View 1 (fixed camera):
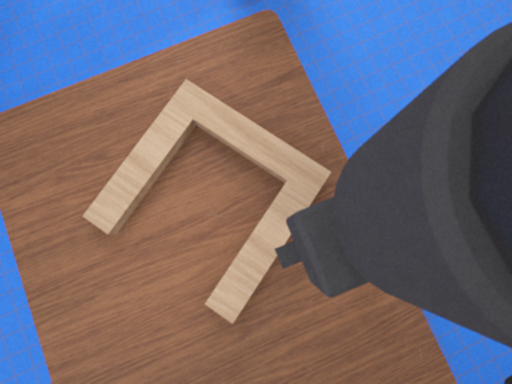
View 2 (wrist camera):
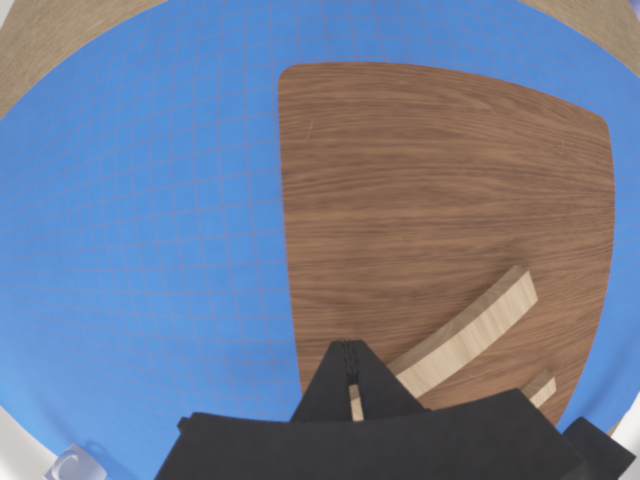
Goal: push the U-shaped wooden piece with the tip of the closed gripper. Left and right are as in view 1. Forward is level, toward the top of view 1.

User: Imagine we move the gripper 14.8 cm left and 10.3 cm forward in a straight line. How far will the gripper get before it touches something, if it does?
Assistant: About 2.2 cm
